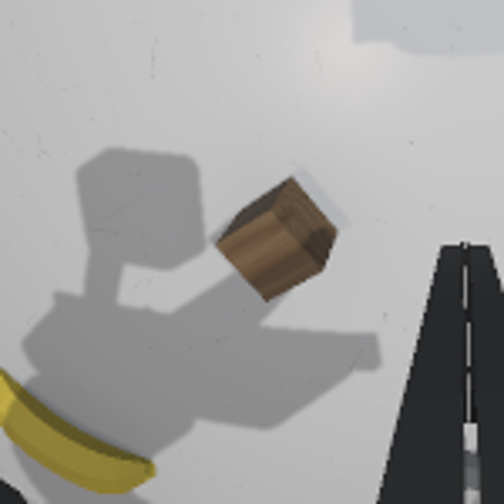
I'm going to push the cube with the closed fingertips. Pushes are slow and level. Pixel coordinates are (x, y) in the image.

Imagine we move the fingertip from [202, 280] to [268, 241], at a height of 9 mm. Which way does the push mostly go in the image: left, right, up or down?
right

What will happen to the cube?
It slides along with almost no turn.
